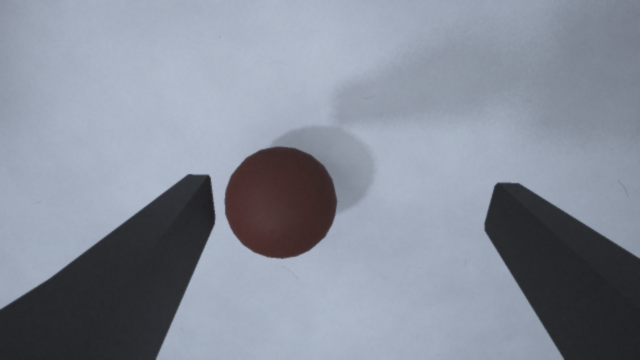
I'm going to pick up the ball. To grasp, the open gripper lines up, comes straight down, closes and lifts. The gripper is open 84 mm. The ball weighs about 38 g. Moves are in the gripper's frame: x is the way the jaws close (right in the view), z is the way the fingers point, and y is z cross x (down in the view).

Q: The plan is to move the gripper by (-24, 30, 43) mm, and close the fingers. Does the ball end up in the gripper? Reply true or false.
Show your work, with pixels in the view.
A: Open fingertips: (192, 207) and (380, 212)
Their height above the table: 27 mm
Way in: clear.
The fingers overlap it by 23 mm from their tips.
Width at the pads: 49 mm
Once gripped, the pads press on it about 10° from head-on.
Weight: about 38 g
Center of mass: (281, 201), 3 mm horizontally from the middle of where it's gripped
The pads can hold that.
Answer: true

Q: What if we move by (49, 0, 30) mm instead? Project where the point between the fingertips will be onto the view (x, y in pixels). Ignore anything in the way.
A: (473, 164)

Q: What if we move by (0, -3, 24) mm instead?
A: (347, 159)

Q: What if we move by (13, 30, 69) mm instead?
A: (364, 185)

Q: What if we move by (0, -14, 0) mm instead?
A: (354, 158)
